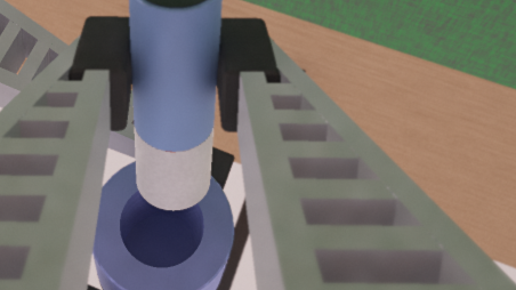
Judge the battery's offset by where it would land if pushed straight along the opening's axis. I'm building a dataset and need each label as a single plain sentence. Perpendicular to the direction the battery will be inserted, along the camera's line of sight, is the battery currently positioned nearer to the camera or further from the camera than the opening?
It is positioned further from the camera.

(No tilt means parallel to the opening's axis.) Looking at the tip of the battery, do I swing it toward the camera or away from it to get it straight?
Away

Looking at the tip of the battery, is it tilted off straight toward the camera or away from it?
Toward

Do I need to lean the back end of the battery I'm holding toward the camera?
Yes.

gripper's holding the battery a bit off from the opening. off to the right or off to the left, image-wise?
to the right

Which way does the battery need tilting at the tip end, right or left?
Left

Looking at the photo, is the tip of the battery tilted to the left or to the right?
To the right.

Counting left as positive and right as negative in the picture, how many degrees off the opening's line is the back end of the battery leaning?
3°
